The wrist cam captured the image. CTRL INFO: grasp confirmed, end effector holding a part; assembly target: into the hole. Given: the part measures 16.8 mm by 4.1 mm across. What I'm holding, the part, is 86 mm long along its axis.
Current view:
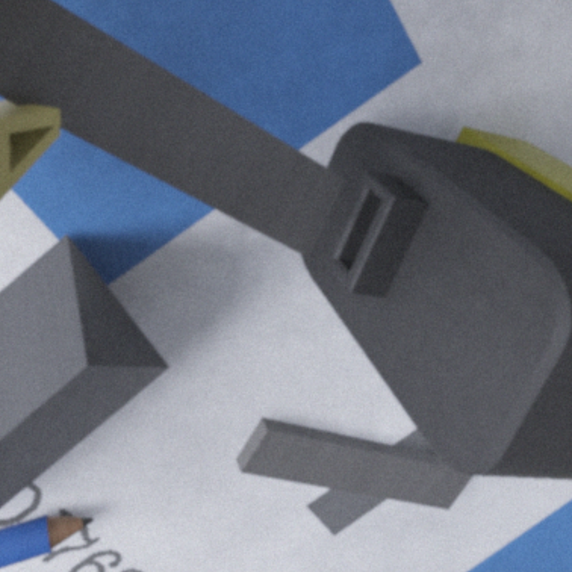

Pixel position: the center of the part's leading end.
(320, 214)
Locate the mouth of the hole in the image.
(356, 230)
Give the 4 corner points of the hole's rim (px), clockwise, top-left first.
(366, 188), (379, 200), (346, 272), (335, 257)
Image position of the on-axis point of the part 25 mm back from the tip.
(227, 162)
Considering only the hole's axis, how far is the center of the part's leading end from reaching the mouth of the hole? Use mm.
11 mm
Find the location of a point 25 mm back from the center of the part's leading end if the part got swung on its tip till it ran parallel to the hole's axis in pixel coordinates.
(206, 194)
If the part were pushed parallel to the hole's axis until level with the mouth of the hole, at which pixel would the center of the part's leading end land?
(367, 222)
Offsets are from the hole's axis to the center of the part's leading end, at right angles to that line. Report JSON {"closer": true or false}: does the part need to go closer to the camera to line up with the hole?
{"closer": false}
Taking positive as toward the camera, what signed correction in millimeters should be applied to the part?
-3 mm
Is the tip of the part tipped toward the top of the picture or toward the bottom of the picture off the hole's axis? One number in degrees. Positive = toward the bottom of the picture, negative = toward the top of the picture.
14
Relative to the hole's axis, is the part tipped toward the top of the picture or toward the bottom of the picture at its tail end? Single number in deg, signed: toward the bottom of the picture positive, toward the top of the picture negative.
-14
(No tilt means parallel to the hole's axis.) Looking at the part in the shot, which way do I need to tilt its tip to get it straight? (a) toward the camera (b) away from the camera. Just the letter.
a
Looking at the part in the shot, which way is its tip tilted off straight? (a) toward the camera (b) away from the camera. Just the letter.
b
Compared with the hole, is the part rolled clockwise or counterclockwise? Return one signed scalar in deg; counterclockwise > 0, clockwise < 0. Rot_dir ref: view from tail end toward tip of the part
17
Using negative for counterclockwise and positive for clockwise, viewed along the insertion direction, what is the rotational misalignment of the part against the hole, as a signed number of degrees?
-17°
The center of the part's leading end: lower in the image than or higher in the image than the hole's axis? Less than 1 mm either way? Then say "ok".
Higher
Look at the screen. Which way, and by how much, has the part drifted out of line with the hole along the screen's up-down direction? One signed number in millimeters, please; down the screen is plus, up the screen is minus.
-2 mm
